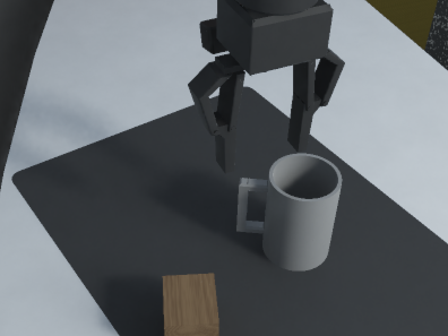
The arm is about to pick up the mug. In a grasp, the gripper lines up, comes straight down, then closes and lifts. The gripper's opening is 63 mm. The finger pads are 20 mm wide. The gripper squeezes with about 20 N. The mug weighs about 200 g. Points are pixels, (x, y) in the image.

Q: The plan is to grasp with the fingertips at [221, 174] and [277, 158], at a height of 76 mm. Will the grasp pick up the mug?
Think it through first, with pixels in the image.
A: Way in: clear.
Between the pads: nothing. They close 8 mm to the side of it.
Answer: No.
